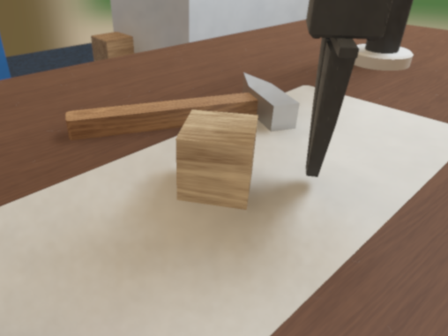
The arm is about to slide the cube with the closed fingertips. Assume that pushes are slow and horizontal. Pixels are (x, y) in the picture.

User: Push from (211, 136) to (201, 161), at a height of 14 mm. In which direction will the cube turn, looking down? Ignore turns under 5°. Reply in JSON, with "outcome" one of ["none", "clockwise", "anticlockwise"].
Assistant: {"outcome": "anticlockwise"}
